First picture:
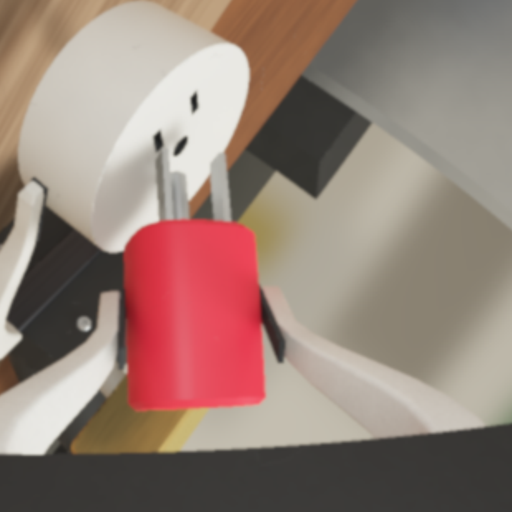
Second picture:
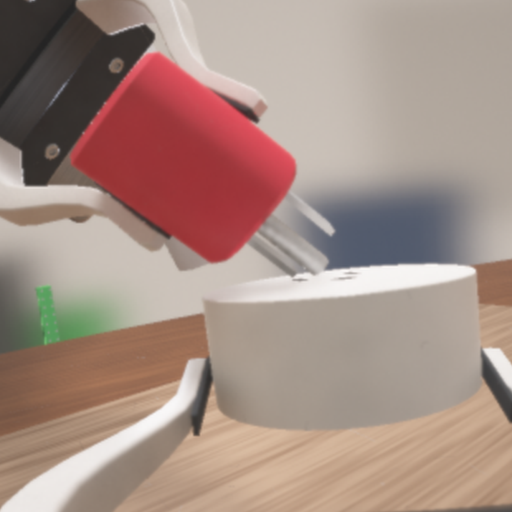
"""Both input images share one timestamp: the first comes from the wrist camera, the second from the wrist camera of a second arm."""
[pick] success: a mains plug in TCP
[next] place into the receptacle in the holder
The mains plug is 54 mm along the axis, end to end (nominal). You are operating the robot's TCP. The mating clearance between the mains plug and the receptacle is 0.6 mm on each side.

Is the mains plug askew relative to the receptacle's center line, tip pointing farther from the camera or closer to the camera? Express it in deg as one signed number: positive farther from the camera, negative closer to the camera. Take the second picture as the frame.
27
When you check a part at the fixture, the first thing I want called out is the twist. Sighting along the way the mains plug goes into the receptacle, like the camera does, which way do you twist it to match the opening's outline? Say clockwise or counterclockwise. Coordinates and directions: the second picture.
counterclockwise
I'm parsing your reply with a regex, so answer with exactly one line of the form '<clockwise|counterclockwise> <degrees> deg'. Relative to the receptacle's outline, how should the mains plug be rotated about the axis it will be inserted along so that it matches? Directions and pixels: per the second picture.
counterclockwise 18 deg
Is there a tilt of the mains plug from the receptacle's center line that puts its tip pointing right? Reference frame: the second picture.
Yes
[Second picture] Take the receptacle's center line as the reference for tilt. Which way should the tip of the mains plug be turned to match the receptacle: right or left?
Left
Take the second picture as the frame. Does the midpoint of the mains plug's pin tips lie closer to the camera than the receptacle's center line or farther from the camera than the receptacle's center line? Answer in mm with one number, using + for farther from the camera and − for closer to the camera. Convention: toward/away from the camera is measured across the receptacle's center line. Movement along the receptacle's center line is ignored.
-4.0
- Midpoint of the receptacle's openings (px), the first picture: [178, 133]
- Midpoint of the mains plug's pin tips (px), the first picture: [183, 164]
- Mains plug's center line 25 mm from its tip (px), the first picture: [190, 270]
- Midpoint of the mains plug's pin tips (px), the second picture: [316, 258]
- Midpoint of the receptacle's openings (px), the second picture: [333, 277]
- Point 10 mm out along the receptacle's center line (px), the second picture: [329, 232]
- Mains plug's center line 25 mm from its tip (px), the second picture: [226, 188]
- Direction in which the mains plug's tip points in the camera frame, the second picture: [0.76, 0.52, 0.39]
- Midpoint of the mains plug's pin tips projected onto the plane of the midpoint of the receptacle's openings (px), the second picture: [318, 280]
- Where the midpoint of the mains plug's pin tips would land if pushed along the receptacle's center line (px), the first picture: [166, 153]
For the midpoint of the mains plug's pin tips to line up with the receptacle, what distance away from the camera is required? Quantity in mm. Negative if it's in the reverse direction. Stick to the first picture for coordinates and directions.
-0.7
